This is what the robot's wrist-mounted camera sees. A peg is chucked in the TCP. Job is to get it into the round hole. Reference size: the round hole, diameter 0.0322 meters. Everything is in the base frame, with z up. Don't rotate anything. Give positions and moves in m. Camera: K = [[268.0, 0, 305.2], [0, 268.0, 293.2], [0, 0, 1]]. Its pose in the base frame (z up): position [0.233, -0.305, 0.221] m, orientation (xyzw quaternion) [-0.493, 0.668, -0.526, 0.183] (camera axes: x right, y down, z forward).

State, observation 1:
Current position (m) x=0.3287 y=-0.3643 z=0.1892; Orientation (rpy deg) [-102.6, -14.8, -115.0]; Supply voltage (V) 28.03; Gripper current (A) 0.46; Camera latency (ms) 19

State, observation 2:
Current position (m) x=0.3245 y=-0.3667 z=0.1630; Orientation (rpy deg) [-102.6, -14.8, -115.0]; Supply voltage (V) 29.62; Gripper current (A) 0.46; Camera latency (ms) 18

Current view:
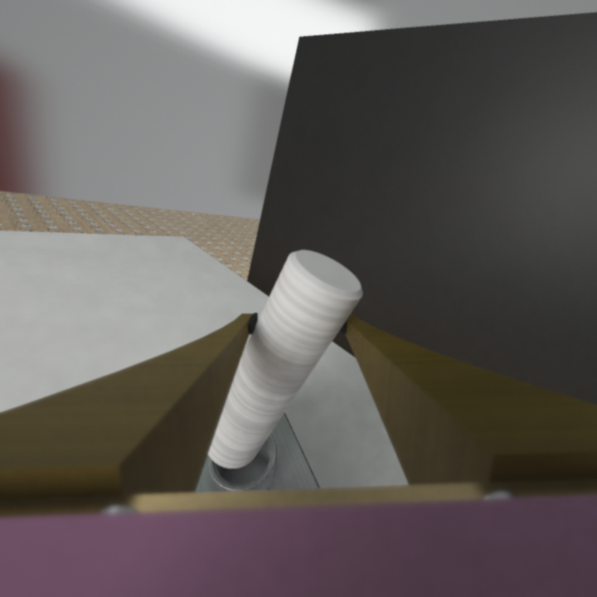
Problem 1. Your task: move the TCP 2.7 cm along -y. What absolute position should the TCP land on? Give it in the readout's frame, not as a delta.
x=0.3245 y=-0.3937 z=0.1630

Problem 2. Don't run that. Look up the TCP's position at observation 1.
x=0.3287 y=-0.3643 z=0.1892

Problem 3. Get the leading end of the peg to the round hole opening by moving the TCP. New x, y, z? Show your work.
Now at x=0.3245 y=-0.3667 z=0.1630
Move by x=-0.0006 y=-0.0094 z=-0.0139
x: 0.3245 - 0.0006 = 0.3239
y: -0.3667 - 0.0094 = -0.3761
z: 0.1630 - 0.0139 = 0.1491
Answer: x=0.3239 y=-0.3761 z=0.1491
